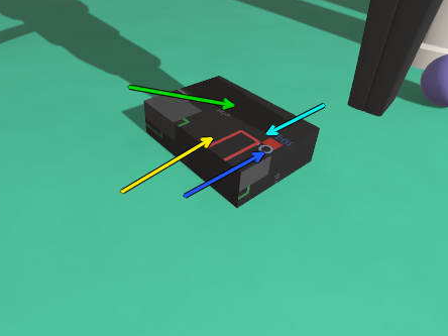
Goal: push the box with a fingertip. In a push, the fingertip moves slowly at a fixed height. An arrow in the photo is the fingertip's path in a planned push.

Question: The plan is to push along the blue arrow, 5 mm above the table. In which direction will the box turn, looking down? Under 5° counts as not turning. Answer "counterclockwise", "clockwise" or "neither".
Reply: counterclockwise
